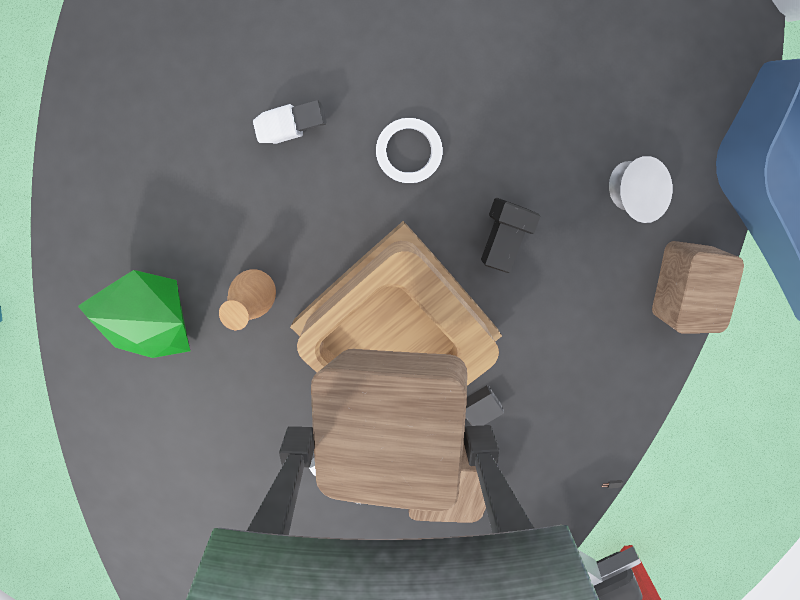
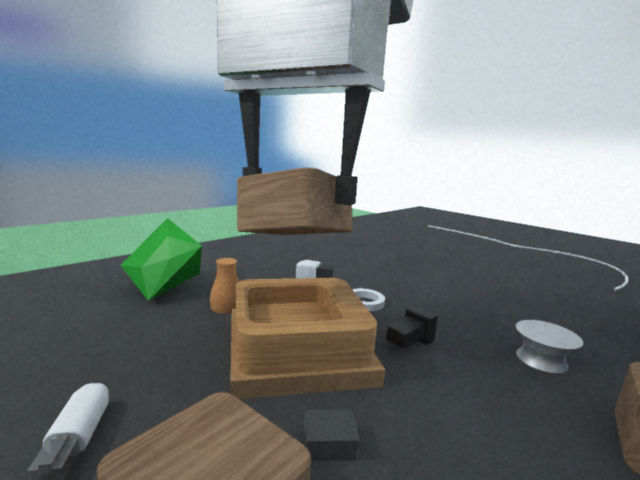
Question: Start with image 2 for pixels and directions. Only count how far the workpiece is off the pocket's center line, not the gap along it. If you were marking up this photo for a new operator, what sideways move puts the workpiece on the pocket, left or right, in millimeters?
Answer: Left, 1 mm

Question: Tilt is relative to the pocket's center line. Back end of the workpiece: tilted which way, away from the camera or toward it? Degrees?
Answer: Away from the camera, 17.4°

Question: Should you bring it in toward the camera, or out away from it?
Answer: Out away from it

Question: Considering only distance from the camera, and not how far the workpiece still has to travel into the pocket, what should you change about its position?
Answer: Move it farther from the camera

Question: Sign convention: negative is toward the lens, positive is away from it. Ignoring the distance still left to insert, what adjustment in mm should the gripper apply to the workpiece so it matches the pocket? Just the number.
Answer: 5

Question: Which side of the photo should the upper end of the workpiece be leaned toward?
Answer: The right.

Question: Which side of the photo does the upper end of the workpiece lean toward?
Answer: The left.
